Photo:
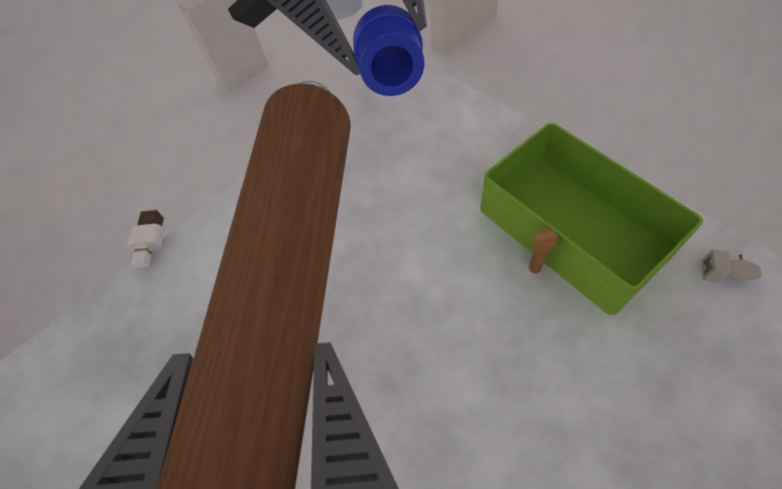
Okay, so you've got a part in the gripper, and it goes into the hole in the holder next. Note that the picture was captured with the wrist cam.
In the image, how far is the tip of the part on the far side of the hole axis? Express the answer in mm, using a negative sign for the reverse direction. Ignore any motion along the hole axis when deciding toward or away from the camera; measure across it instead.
-3

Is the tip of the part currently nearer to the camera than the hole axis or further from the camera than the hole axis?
Nearer

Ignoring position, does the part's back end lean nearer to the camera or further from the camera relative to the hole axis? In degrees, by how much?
0 degrees

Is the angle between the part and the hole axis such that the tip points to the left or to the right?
Right
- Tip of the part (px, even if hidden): (312, 101)
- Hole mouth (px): (392, 66)
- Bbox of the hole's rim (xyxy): [370, 45, 413, 86]
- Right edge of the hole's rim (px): (413, 65)
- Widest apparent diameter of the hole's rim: 43 px
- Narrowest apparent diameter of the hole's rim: 40 px
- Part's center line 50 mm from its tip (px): (290, 201)
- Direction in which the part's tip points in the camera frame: [0.00, -0.74, 0.67]
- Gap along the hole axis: 27 mm
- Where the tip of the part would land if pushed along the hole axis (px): (313, 64)
